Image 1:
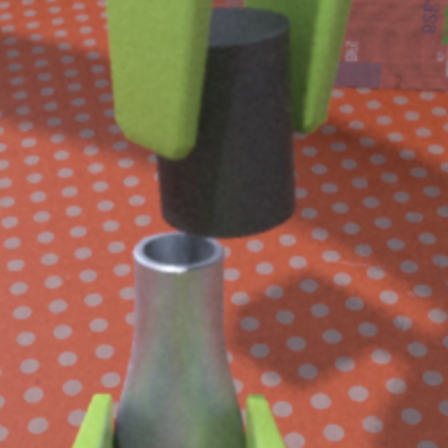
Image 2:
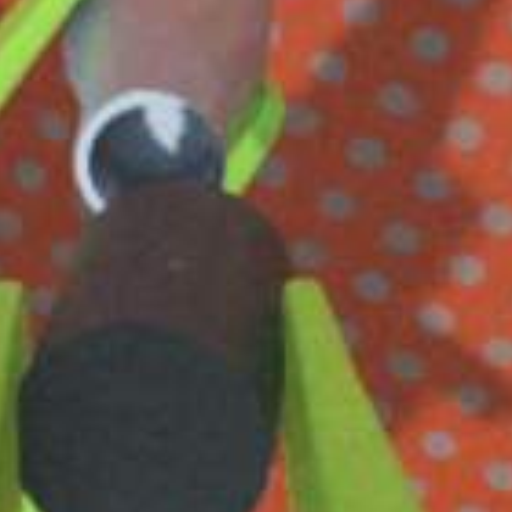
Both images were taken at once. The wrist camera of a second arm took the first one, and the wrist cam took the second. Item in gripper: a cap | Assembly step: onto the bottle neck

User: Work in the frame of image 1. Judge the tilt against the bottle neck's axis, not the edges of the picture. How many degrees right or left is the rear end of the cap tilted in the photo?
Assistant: 4.0° left.
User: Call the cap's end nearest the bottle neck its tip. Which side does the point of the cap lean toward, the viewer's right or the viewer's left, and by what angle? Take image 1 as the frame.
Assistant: The viewer's right, 4.0°
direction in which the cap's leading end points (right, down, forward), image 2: [0.15, -0.22, 0.96]
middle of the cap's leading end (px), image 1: (228, 209)
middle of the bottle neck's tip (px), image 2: (150, 164)
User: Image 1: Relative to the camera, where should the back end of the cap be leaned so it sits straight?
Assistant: Away from the camera
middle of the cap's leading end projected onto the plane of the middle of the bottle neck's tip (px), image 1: (227, 261)
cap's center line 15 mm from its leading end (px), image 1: (221, 90)
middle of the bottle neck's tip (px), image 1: (179, 249)
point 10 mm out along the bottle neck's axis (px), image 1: (179, 174)
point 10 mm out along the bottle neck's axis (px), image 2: (142, 219)
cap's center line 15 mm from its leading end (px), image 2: (155, 385)
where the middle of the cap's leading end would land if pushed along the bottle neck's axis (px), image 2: (186, 244)
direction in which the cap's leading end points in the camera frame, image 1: [0.07, 0.93, 0.35]
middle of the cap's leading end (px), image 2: (183, 284)
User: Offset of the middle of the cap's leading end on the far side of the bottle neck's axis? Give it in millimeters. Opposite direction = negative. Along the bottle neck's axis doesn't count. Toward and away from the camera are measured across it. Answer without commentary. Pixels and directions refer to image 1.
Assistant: -3.3
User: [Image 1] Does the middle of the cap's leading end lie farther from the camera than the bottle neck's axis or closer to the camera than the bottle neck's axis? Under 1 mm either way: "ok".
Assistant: closer
